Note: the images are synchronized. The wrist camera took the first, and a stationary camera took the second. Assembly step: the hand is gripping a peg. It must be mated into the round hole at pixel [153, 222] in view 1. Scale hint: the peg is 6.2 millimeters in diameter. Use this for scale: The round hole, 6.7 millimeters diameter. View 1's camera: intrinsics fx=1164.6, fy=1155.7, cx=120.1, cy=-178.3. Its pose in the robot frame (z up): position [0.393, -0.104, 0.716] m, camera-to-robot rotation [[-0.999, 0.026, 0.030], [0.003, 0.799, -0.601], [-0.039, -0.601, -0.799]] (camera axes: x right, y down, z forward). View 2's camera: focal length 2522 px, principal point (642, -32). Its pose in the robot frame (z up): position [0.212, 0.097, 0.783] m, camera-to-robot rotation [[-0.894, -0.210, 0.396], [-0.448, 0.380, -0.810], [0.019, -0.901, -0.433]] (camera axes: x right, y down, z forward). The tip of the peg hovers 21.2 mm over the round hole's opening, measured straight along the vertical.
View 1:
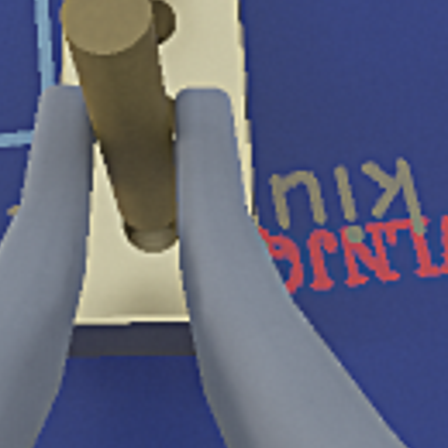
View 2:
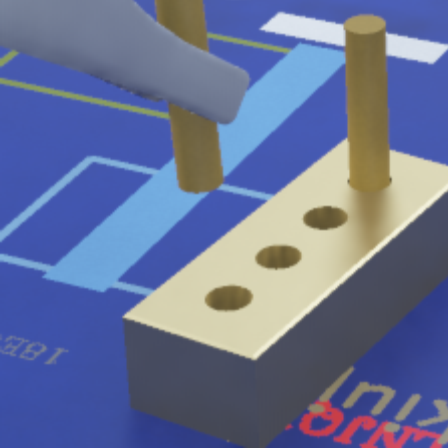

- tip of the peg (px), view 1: (149, 197)
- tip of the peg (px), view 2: (201, 182)
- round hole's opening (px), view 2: (229, 298)
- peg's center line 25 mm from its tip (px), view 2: (180, 15)
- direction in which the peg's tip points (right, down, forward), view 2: [0.03, 0.91, 0.41]
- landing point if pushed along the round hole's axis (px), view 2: (209, 313)
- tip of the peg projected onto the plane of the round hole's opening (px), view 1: (153, 264)
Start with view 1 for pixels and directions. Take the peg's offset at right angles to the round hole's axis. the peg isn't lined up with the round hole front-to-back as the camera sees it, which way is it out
forward, toward the camera
